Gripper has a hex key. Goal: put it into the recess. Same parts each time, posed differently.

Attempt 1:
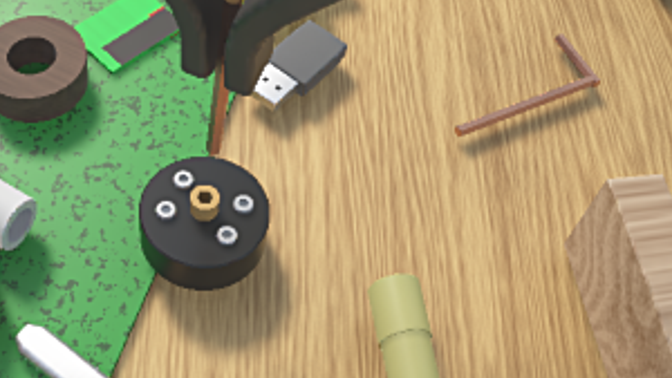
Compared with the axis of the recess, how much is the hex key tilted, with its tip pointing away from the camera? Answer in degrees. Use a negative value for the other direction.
1
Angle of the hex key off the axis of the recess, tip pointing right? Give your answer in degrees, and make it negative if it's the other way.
-2
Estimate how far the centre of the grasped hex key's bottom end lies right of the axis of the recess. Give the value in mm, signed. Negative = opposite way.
1.3
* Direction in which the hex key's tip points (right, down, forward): [-0.08, 0.49, 0.87]

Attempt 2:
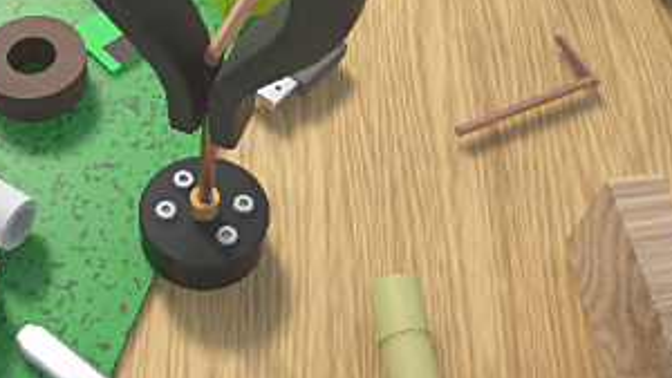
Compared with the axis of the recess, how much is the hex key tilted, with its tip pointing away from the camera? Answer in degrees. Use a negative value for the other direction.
0
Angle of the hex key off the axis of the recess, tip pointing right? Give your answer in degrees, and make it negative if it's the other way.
0
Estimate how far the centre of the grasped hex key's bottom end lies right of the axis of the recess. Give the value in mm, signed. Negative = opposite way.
0.0
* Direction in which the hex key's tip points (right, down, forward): [-0.05, 0.50, 0.86]

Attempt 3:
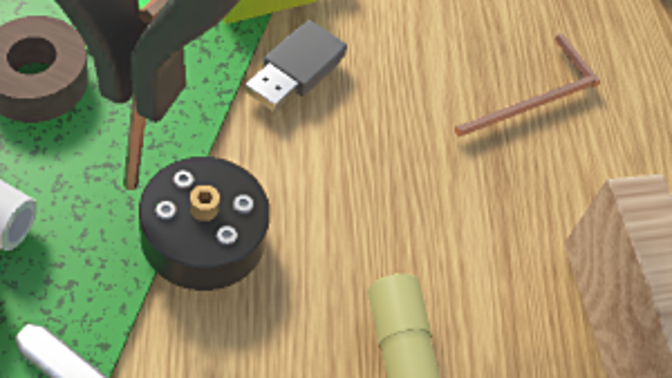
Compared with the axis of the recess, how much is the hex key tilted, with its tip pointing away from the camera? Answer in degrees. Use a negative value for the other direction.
-9
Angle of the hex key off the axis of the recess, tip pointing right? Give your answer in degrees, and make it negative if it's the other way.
-6
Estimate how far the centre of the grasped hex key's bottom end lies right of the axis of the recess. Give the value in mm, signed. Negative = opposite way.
-20.5
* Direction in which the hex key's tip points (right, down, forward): [-0.14, 0.63, 0.76]

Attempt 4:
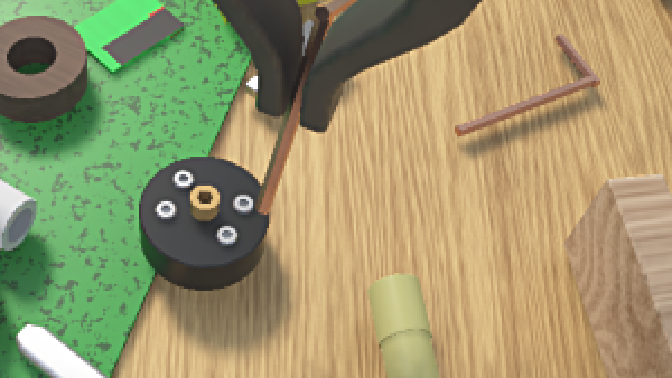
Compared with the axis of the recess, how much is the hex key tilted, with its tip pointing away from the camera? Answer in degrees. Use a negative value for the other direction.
-20
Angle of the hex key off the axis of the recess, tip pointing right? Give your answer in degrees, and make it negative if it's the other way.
-8
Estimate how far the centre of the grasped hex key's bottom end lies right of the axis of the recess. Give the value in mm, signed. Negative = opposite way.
15.7
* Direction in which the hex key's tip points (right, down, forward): [-0.22, 0.74, 0.63]

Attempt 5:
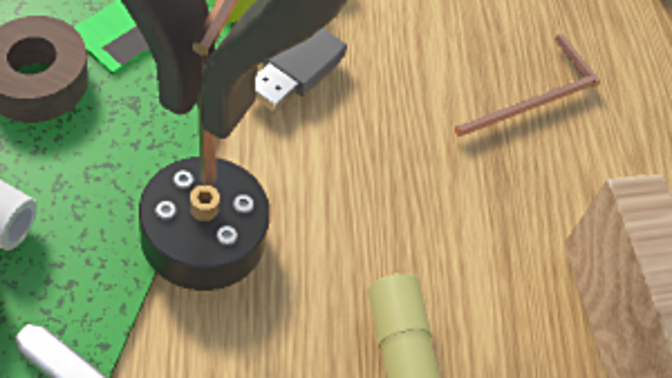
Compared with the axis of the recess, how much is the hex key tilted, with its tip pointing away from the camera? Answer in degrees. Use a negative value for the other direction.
4
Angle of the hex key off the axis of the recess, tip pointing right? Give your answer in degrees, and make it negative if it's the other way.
3
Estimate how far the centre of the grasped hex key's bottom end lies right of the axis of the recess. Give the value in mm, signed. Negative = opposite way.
0.6
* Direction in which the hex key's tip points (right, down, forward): [0.00, 0.44, 0.90]

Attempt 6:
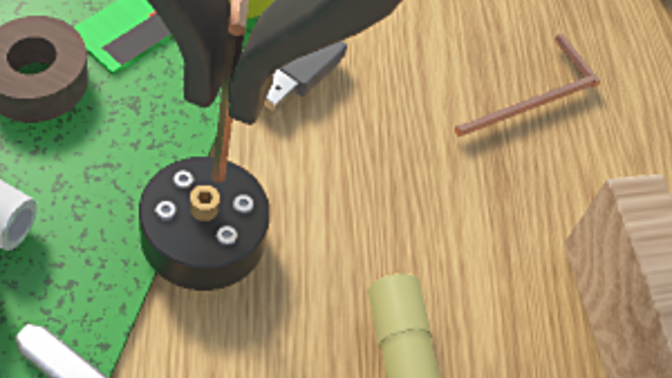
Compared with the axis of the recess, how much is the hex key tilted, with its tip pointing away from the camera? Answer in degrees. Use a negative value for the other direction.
-1
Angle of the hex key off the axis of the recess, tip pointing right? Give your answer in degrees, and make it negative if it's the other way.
-1
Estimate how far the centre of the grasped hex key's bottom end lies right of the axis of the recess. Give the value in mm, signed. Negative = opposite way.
3.2
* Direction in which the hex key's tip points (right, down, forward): [-0.07, 0.52, 0.85]

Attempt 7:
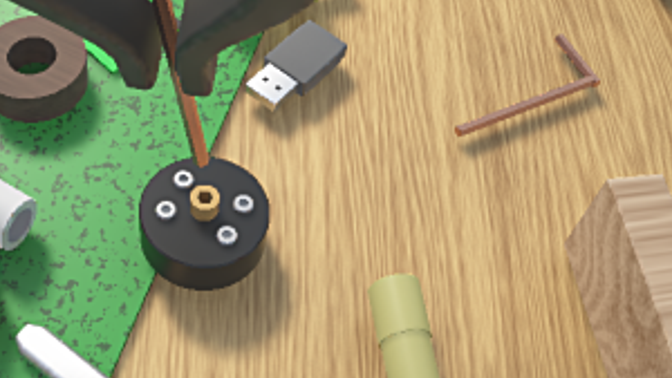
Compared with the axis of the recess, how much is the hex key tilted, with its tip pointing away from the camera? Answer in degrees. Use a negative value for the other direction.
-3
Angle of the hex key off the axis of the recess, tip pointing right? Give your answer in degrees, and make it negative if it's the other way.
11
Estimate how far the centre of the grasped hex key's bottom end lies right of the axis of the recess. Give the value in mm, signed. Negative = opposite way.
-1.5
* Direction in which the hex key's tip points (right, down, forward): [0.14, 0.55, 0.82]

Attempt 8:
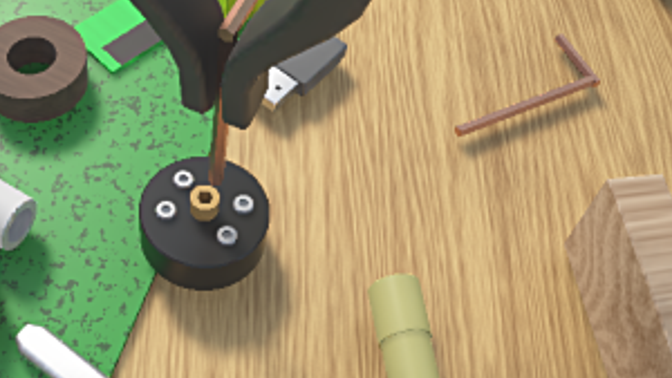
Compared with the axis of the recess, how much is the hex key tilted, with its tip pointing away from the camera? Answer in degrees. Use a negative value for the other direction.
-1
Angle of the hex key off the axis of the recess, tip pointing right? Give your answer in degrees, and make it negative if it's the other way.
0
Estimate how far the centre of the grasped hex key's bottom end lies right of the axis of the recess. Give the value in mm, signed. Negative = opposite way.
2.6
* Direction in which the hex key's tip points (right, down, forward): [-0.06, 0.51, 0.86]
